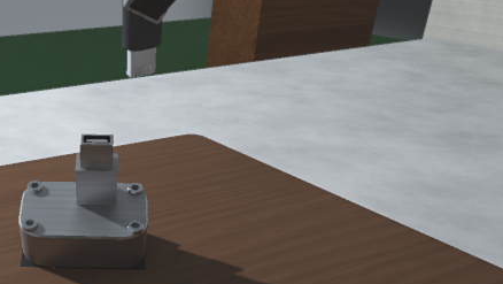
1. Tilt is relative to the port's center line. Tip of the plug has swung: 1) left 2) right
2
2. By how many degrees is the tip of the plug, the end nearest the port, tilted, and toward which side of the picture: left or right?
2.0° to the right
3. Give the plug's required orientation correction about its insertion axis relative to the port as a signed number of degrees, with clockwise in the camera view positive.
25.8°
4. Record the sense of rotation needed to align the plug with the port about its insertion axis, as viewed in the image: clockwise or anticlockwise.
clockwise
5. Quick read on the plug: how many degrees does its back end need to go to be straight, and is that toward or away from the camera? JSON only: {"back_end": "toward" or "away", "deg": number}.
{"back_end": "toward", "deg": 9.7}
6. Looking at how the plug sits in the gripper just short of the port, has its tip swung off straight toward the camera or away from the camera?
Its tip has swung 9.7° toward the camera.
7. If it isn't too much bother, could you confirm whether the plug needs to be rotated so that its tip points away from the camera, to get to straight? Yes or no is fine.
Yes
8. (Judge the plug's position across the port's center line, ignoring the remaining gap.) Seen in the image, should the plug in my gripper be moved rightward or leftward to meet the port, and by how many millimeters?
Leftward, 16.5 mm
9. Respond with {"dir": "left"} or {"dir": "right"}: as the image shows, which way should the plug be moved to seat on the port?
{"dir": "left"}
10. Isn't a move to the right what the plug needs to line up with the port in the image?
No
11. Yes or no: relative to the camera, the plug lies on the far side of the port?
Yes
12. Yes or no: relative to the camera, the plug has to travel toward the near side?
Yes
